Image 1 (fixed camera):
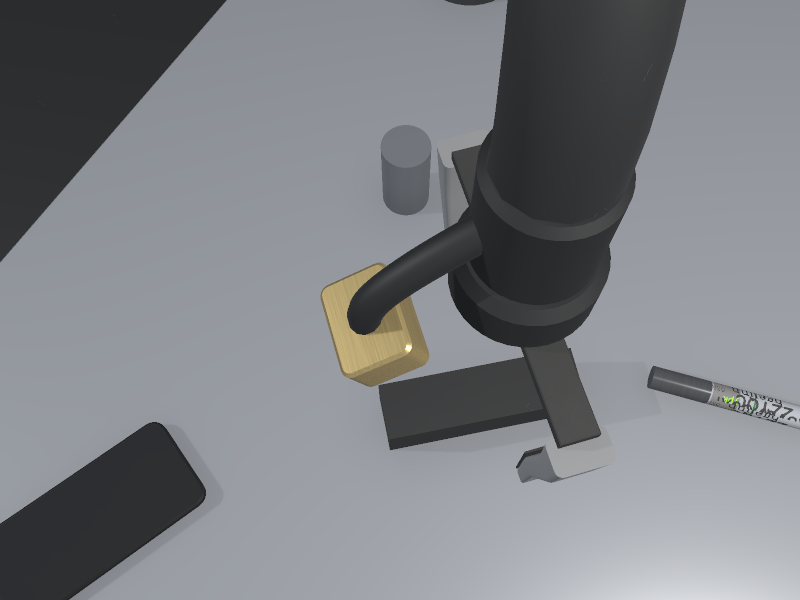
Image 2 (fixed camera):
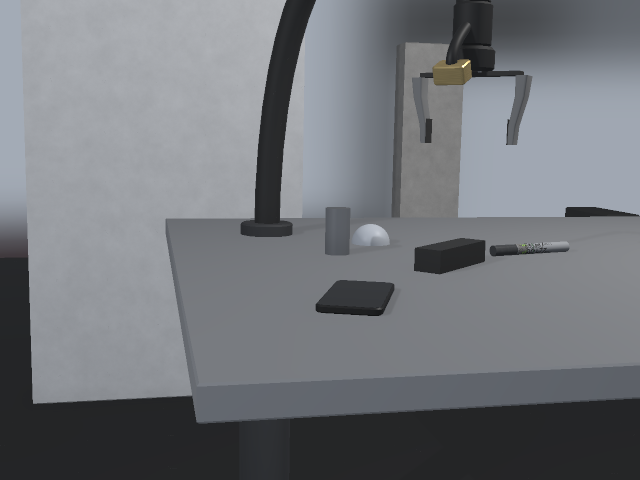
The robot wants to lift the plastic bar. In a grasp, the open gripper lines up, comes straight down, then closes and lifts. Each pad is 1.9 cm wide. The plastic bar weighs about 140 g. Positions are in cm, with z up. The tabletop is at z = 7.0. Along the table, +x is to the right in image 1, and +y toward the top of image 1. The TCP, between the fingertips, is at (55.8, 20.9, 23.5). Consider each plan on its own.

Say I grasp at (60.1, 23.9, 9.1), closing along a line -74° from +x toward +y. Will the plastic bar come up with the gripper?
Yes

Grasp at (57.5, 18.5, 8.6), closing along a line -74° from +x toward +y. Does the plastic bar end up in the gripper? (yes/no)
no

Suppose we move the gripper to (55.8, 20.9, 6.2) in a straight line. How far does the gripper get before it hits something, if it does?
About 16.5 cm

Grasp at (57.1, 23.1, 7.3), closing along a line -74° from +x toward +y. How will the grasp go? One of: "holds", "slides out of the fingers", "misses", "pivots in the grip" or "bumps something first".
holds

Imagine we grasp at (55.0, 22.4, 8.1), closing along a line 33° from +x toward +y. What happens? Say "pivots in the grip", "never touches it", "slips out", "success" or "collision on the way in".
collision on the way in

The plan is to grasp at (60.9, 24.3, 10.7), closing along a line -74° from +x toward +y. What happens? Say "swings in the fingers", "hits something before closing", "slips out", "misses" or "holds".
misses

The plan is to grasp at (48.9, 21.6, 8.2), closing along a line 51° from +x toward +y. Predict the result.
A finger catches its edge, and pushes it aside.

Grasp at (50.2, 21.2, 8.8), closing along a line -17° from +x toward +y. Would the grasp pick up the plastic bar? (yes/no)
no

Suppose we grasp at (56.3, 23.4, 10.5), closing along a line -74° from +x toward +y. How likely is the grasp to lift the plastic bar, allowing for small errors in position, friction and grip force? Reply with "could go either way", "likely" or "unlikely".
unlikely
